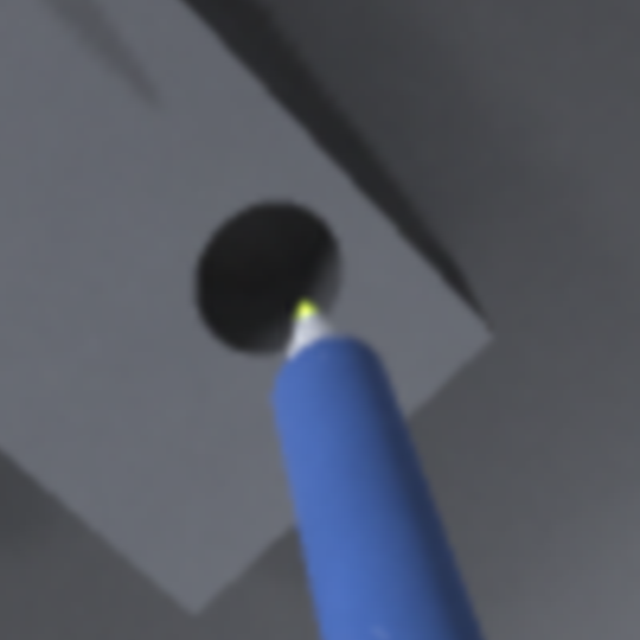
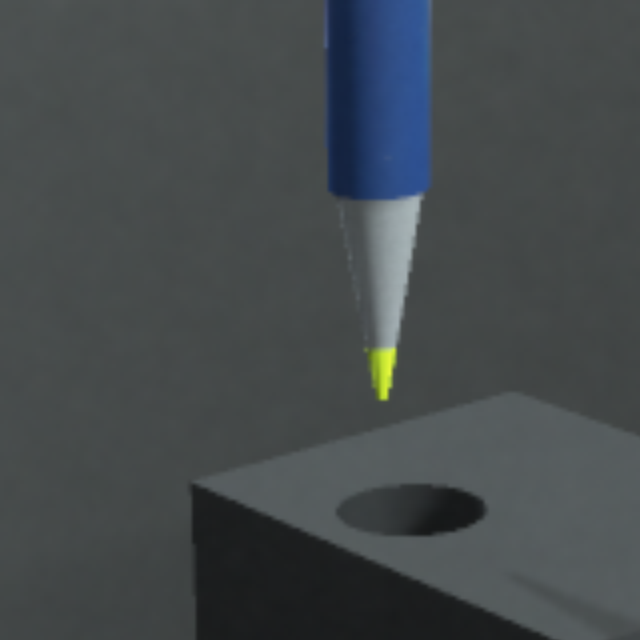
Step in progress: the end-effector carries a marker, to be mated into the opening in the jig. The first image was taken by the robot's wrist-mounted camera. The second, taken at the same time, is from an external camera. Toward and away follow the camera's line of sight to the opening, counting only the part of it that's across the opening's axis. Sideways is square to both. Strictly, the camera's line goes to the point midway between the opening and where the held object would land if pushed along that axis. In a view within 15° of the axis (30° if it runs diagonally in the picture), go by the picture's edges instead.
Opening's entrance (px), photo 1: (267, 280)
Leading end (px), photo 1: (306, 309)
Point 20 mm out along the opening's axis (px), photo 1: (280, 331)
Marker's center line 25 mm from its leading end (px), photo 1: (327, 381)
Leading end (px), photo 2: (382, 398)
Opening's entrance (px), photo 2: (411, 510)
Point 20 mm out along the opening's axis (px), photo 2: (410, 367)
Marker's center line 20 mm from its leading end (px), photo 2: (380, 251)
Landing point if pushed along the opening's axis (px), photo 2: (383, 512)
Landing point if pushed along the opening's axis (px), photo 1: (295, 269)
